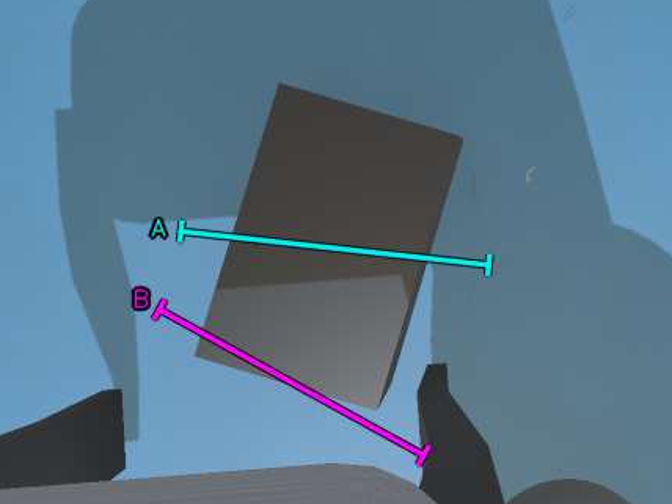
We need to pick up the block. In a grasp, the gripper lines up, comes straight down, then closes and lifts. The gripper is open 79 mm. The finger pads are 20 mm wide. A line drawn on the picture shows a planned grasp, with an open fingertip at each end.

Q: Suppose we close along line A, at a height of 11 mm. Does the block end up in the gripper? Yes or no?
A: Yes
